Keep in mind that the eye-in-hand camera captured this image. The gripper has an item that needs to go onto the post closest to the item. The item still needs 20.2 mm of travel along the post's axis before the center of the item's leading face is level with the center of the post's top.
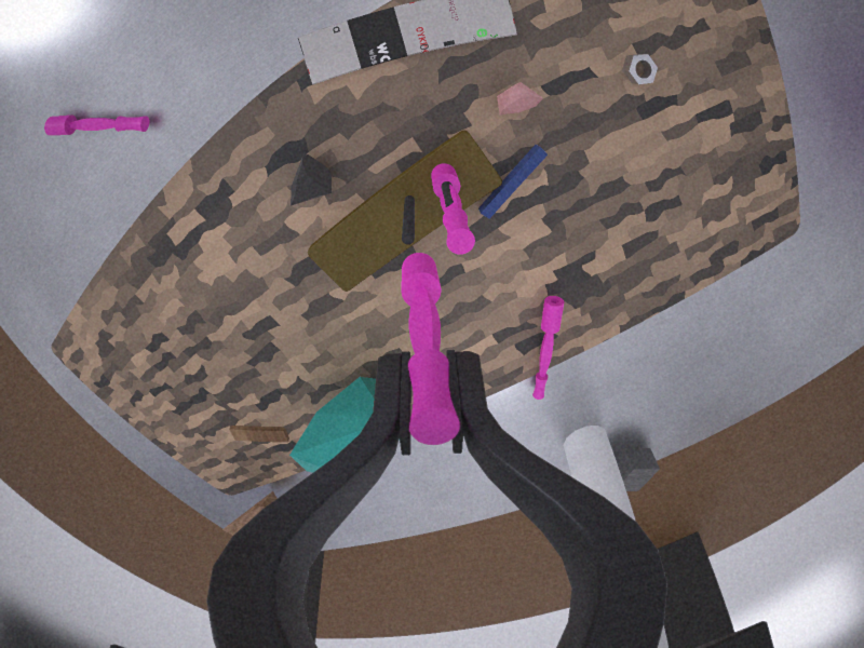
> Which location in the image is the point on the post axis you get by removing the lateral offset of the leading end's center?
(407, 261)

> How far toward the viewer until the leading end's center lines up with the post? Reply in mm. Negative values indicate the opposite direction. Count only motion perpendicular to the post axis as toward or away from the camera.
3

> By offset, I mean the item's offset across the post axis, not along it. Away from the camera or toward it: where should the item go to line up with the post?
Toward it

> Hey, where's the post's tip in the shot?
(408, 239)

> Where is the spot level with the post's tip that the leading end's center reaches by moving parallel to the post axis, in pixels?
(418, 246)

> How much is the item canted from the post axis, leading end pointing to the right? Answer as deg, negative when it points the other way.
-1

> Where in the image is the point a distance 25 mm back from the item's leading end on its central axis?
(421, 295)

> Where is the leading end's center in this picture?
(419, 268)

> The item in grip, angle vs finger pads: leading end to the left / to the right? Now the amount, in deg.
2° left

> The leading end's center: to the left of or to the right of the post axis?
Right

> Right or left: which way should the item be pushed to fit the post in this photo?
It should be pushed to the left.

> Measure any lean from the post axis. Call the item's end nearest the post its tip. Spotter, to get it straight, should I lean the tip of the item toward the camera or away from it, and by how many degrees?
Toward the camera, 8°

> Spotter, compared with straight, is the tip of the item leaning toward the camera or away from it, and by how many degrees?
Away from the camera, 8°

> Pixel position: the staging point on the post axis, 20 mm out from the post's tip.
(407, 261)

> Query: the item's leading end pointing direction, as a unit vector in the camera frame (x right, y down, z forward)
[-0.06, -0.46, 0.88]
